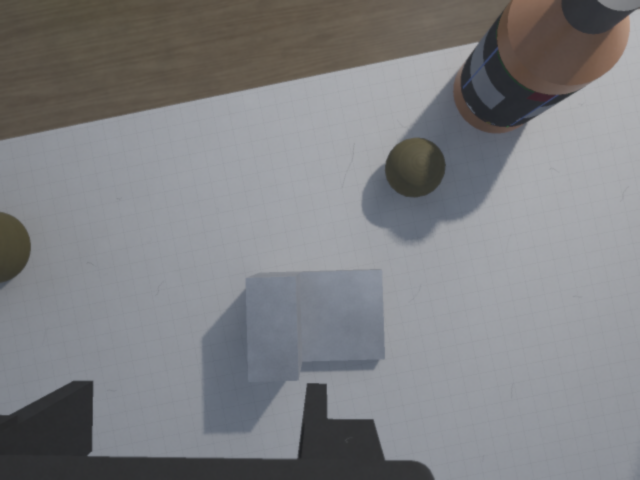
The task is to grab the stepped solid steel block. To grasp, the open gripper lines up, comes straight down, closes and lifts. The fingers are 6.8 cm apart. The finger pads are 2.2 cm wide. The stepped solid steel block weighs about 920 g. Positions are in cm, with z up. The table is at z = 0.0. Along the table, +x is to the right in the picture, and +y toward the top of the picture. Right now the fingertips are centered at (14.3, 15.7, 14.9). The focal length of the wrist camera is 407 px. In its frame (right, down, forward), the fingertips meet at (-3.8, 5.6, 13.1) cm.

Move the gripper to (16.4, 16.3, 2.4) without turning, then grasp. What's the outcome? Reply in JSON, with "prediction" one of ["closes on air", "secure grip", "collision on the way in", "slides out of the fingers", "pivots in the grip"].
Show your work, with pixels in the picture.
Open fingertips: (241, 323) and (349, 324)
Their height above the table: 2.4 cm
Way in: clear.
The fingers overlap it by 2.6 cm from their tips.
Width at the pads: 2.8 cm
Once gripped, the pads press on it head-on.
Weight: about 920 g
Center of mass: (297, 319), 1.3 cm horizontally from the middle of where it's gripped
The pads can hold that.
Answer: {"prediction": "secure grip"}
